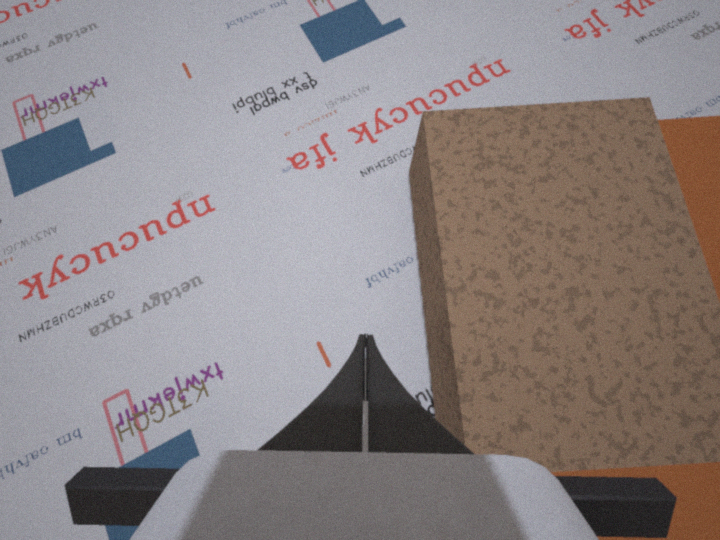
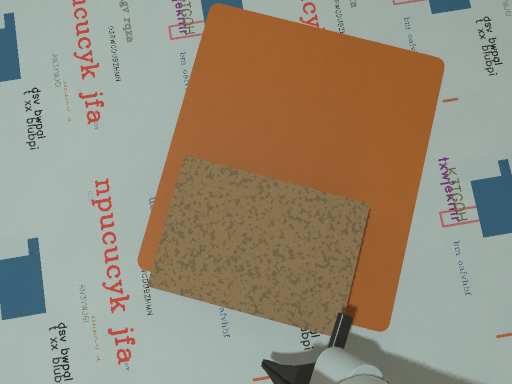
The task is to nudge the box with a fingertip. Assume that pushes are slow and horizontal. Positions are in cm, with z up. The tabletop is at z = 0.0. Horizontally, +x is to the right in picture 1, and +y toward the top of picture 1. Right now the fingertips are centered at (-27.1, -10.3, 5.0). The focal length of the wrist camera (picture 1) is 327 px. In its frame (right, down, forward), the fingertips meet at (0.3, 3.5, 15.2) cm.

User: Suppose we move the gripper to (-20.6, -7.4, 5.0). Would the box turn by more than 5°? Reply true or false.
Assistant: false

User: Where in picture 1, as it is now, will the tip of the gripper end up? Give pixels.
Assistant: (499, 284)
